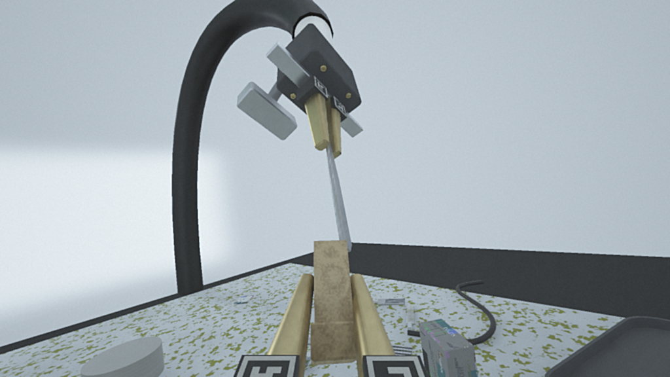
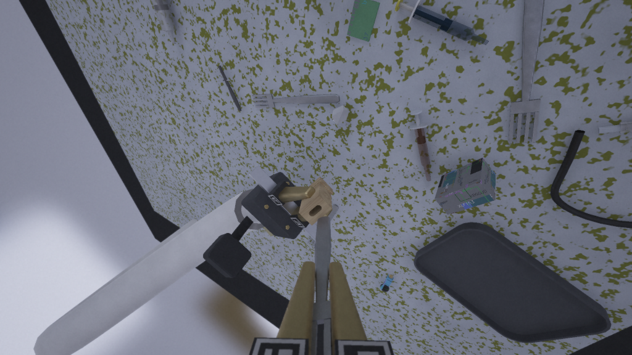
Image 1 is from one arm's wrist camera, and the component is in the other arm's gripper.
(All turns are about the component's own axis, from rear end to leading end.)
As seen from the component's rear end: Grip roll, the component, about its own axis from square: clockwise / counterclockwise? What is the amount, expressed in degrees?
12° counterclockwise
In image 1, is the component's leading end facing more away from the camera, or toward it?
toward
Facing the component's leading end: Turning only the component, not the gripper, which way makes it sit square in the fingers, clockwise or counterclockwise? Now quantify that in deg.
12° counterclockwise
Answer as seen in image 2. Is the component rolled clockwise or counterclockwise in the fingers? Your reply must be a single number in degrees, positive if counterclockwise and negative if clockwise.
12
